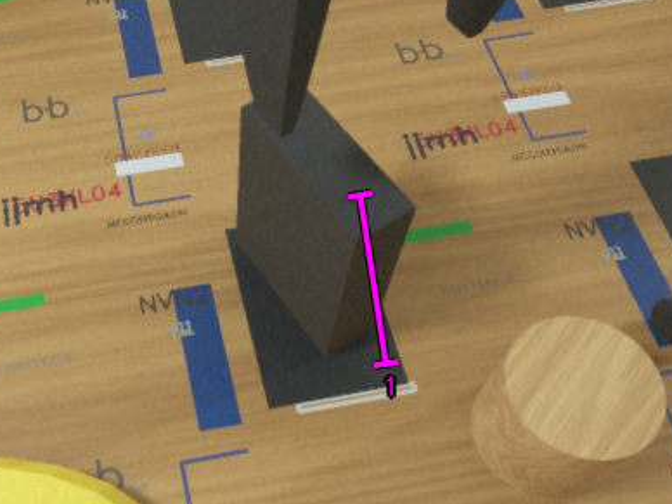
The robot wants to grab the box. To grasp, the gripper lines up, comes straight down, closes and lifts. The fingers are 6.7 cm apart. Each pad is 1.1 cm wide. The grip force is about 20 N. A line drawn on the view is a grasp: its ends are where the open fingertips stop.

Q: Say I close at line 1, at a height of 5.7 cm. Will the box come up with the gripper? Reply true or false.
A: false
